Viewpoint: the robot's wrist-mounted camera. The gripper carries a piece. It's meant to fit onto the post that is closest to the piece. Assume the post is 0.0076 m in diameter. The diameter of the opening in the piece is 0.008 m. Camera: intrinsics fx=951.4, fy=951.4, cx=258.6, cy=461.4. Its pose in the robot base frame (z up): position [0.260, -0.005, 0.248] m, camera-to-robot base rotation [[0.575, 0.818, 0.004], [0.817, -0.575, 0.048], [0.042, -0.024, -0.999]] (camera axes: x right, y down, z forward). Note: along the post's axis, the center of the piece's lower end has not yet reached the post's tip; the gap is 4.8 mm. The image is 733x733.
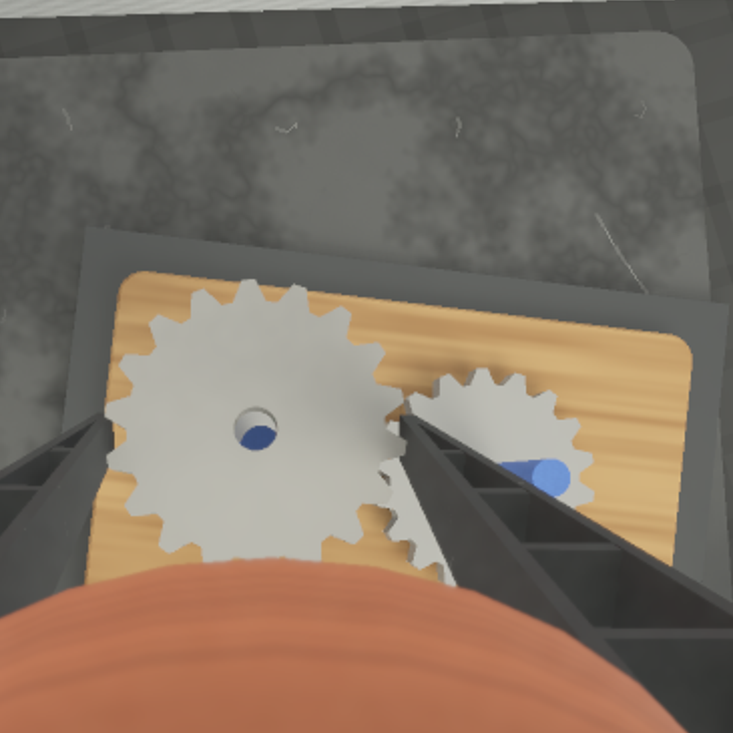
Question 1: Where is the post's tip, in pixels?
(260, 444)
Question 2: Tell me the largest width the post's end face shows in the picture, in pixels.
39 px
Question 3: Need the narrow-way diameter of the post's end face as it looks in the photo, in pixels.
39 px
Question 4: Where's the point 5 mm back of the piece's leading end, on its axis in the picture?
(255, 430)
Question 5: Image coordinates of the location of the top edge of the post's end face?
(260, 425)
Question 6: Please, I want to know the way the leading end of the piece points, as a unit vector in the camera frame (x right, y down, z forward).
[-0.01, 0.06, 1.00]
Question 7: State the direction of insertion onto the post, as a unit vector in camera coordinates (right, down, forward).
[-0.04, 0.02, 1.00]
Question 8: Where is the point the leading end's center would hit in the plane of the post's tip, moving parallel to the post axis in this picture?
(254, 434)
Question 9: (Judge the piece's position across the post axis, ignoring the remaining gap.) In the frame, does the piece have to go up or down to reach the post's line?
It has to go down in the frame.
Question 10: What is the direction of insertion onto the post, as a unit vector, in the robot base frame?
[0.00, 0.00, -1.00]
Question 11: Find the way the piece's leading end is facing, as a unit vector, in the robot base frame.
[0.05, 0.01, -1.00]
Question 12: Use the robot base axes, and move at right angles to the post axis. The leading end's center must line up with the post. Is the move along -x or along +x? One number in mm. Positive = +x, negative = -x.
2.4
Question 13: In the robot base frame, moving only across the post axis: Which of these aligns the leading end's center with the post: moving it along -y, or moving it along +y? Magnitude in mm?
-y, 0.2 mm
